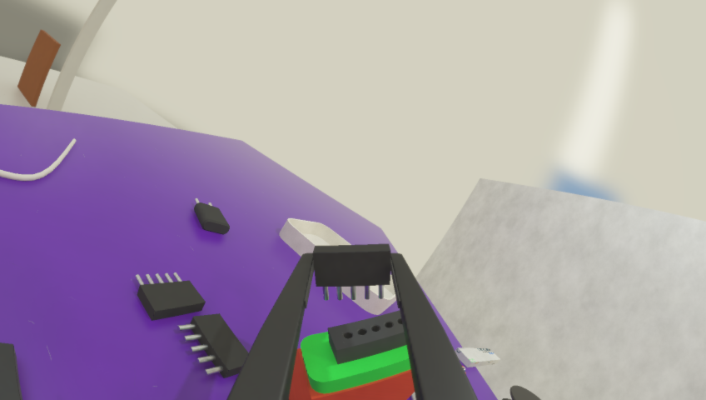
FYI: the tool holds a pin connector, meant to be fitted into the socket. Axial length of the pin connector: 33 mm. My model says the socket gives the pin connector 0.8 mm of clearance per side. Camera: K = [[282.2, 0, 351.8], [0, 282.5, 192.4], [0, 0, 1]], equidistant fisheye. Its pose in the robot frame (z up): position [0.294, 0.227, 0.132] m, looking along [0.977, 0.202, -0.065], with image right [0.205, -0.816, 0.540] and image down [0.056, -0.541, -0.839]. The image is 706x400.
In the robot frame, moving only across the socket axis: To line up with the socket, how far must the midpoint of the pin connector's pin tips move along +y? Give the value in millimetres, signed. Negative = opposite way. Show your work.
Move right ≈ 12.6 mm, along [0.16, -0.82, 0.54]
Move to the far side ≈ -16.1 mm, along [0.93, 0.32, 0.21]
y: 12.6 × -0.82 + -16.1 × 0.32 = -15.5 mm
Final answer: -15.5

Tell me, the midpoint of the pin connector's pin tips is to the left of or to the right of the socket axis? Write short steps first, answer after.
Leading end at (353, 298), socket at (375, 328)
Gap along the axis ≈ 8.8 mm
Pushed straight in, it lands at (353, 309)
Its miss has a component of 21.9 px left
Scale that way ≈ 1.74 px/mm
Offset = 21.9 / 1.74 = 12.6 mm
Final answer: Left

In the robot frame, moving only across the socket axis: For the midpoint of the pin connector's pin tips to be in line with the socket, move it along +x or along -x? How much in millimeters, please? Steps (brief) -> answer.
Move right ≈ 12.6 mm, along [0.16, -0.82, 0.54]
Move to the far side ≈ -16.1 mm, along [0.93, 0.32, 0.21]
x: 12.6 × 0.16 + -16.1 × 0.93 = -13.0 mm
Final answer: -x, 13.0 mm

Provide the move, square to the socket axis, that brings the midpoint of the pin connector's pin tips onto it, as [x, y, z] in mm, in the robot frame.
[-12.8, -15.5, 3.6]

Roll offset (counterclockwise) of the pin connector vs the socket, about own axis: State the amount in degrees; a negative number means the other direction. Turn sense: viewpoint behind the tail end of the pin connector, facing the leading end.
-18

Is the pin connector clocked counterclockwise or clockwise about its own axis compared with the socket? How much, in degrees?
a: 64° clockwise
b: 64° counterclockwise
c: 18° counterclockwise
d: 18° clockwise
d

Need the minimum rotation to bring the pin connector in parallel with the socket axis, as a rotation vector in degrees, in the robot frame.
[1, -2, 2]

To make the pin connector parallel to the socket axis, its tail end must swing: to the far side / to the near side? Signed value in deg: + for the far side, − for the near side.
-3

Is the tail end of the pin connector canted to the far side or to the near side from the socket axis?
Far side

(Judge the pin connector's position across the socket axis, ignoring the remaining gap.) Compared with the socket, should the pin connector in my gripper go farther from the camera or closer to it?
It should go closer to the camera.

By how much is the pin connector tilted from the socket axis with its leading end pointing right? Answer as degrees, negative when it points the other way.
+1

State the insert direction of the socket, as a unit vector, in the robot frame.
[0.34, -0.47, -0.81]
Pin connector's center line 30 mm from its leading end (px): (351, 253)
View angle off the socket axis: 46°
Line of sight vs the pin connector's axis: 54°
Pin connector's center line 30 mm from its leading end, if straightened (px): (352, 254)
